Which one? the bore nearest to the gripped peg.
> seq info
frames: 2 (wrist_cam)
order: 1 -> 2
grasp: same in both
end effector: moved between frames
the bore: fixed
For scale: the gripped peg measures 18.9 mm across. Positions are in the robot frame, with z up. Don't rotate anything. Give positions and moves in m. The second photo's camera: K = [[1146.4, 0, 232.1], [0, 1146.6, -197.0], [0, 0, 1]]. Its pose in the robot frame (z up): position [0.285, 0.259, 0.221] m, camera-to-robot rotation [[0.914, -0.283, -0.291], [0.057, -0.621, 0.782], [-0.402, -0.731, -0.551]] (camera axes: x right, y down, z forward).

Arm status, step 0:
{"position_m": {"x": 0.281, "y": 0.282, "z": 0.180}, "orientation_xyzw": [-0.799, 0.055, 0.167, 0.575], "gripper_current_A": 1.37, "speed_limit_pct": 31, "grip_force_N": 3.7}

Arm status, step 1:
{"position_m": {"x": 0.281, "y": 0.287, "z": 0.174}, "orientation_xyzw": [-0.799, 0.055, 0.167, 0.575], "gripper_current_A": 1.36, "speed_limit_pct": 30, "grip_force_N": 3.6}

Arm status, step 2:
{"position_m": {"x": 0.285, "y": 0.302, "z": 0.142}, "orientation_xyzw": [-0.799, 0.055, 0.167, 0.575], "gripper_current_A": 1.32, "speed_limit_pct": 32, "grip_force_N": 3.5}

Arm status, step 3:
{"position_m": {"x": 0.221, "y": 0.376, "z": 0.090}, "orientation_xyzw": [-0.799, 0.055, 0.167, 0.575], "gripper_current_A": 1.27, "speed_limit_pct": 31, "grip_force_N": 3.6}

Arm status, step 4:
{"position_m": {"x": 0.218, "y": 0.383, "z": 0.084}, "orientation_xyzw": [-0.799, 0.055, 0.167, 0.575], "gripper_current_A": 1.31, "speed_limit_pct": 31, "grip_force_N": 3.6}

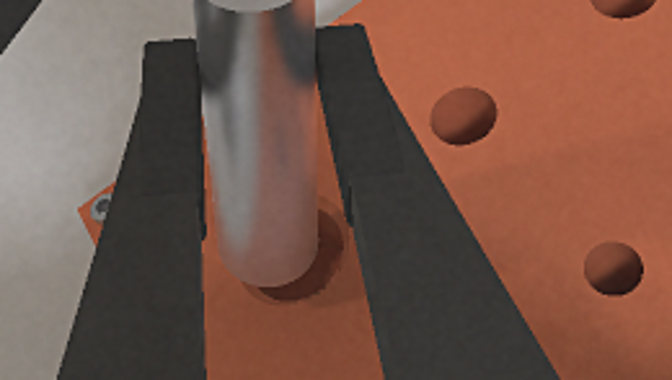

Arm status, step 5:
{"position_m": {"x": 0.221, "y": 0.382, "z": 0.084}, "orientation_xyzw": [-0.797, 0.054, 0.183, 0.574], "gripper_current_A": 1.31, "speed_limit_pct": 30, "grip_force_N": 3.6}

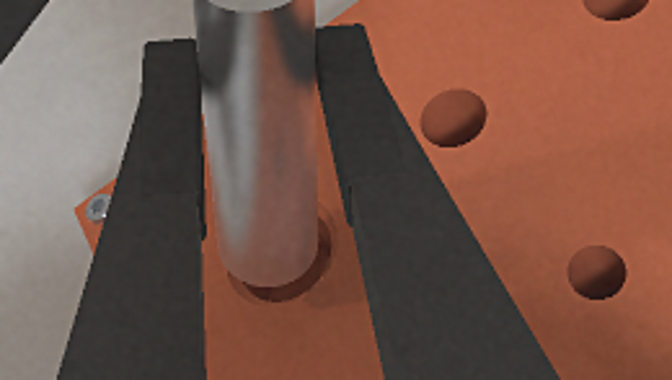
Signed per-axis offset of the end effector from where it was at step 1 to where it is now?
{"x": -0.060, "y": 0.095, "z": -0.090}
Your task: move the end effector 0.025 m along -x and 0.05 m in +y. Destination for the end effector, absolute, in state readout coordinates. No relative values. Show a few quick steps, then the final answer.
Now at {"x": 0.221, "y": 0.382, "z": 0.084}
Move by {"x": -0.025, "y": 0.050, "z": 0.000}
x: 0.221 - 0.025 = 0.196
y: 0.382 + 0.050 = 0.432
z: 0.084 + 0.000 = 0.084
Answer: {"x": 0.196, "y": 0.432, "z": 0.084}
